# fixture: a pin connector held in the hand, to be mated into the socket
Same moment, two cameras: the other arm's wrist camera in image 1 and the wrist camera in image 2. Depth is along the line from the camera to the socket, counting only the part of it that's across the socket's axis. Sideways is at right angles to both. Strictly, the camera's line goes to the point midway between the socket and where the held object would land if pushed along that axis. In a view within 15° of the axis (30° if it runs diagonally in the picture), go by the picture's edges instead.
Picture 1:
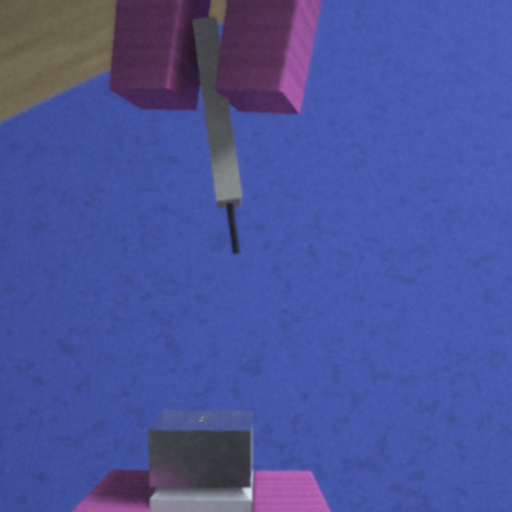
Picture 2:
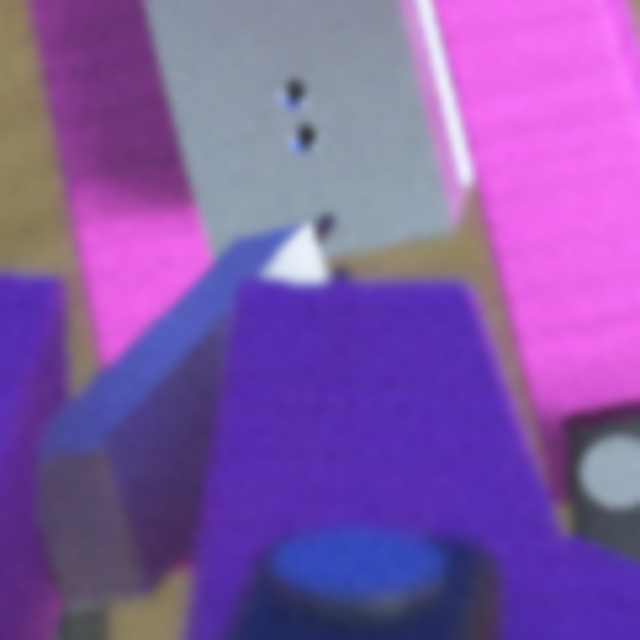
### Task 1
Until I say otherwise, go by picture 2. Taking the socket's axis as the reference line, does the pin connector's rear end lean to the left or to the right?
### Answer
Left
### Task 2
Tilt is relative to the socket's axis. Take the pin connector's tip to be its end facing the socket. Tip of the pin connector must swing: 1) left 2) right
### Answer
1
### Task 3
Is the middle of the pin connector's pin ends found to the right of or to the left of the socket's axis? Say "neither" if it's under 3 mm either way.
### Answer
Right
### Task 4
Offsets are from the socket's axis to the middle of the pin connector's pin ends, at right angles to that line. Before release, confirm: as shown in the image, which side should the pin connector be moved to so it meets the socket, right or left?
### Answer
Left
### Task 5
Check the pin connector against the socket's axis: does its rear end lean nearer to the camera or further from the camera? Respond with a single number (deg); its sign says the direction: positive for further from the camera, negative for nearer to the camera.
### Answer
4
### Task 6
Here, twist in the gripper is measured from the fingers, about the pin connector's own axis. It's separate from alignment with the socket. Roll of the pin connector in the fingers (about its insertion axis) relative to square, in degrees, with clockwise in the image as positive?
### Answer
-17°
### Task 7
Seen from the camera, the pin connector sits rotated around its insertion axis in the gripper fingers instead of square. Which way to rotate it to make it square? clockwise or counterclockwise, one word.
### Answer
clockwise
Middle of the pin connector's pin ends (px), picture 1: [236, 252]
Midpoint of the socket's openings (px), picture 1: [204, 419]
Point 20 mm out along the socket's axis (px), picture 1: [203, 279]
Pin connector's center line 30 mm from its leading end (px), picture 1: [208, 52]
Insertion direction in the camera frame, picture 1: [0.00, 1.00, 0.08]
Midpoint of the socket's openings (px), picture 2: [299, 115]
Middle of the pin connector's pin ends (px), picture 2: [334, 247]
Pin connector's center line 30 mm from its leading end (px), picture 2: [121, 484]
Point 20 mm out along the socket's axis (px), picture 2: [243, 219]
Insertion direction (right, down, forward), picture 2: [0.10, -0.15, 0.98]
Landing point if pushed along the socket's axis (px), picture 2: [388, 119]
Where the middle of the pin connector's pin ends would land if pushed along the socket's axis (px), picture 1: [236, 421]
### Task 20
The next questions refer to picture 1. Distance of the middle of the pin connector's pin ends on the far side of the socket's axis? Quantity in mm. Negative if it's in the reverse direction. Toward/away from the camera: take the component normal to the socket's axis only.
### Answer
-1.5
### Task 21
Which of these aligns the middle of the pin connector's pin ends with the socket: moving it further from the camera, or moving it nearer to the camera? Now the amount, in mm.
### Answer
Further, 1.5 mm
